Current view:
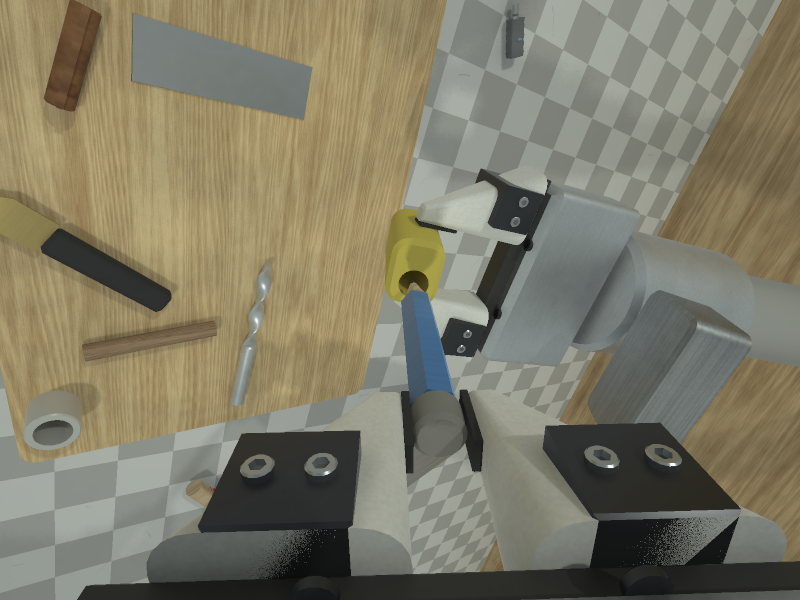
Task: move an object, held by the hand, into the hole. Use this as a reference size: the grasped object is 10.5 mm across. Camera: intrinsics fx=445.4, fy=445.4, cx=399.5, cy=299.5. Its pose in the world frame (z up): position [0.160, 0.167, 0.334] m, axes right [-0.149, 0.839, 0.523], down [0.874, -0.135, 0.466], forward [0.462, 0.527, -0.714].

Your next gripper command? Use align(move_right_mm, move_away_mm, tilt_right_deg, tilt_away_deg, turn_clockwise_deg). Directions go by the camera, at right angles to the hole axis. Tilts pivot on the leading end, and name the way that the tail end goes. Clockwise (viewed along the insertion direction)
align(0.2, 1.8, -1, 7, 0)

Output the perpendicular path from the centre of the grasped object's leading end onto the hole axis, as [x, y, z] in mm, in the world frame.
[1.6, 0.6, 0.3]

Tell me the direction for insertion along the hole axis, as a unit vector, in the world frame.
[0.00, 0.51, -0.86]

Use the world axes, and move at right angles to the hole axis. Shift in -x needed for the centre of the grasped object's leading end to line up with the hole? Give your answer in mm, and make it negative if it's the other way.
-1.6
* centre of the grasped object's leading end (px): (412, 281)
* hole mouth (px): (413, 284)
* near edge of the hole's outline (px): (412, 270)
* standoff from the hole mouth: 1.3 mm
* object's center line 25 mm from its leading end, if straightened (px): (416, 314)
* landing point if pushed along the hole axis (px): (412, 280)
